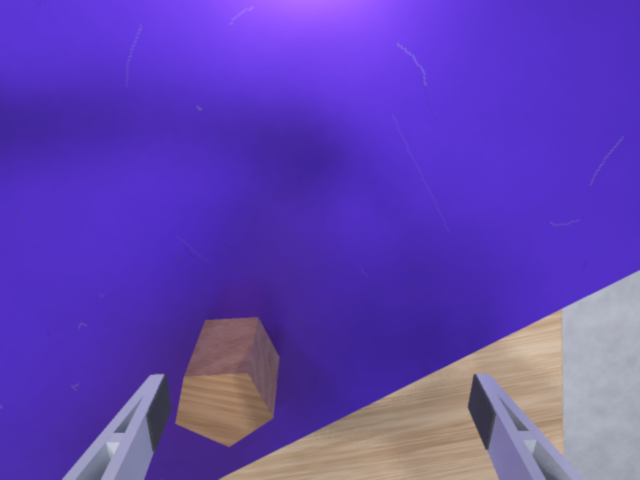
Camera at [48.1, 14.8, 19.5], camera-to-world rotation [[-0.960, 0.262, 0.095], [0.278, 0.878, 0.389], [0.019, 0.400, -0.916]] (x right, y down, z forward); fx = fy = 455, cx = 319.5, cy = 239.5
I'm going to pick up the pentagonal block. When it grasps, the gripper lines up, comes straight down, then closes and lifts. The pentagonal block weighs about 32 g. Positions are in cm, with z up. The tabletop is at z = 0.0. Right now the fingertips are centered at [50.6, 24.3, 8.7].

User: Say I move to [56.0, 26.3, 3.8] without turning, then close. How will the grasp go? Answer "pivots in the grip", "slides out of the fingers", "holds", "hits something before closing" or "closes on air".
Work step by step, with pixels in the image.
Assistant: Open fingertips: [105, 376] and [320, 376]
Their height above the table: 3.8 cm
Way in: clear.
The fingers overlap it by 0.4 cm from their tips.
Width at the pads: 3.2 cm
Once gripped, the pads press on it about 20° from head-on.
Weight: about 32 g
Center of mass: [229, 376], 1.4 cm horizontally from the middle of where it's gripped
The pads can hold that.
Answer: holds
